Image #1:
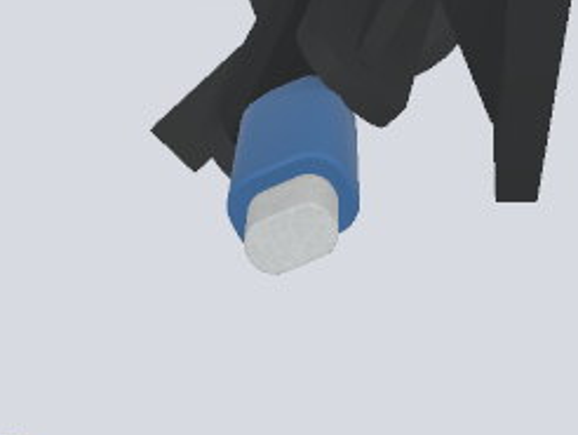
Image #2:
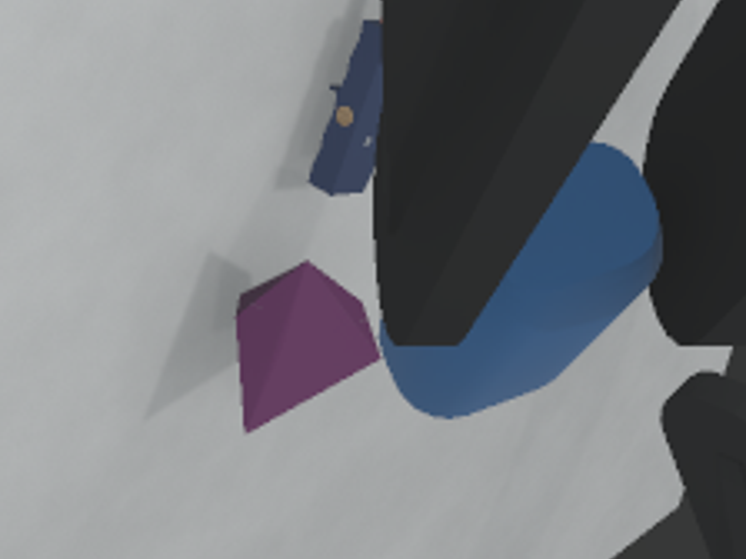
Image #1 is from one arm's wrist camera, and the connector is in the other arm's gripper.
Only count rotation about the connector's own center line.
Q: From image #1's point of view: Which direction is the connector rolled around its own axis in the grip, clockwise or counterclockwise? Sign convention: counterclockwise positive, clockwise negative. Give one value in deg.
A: -20
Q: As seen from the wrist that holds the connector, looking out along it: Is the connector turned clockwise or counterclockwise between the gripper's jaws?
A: Counterclockwise
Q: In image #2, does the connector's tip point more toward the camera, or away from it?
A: Away
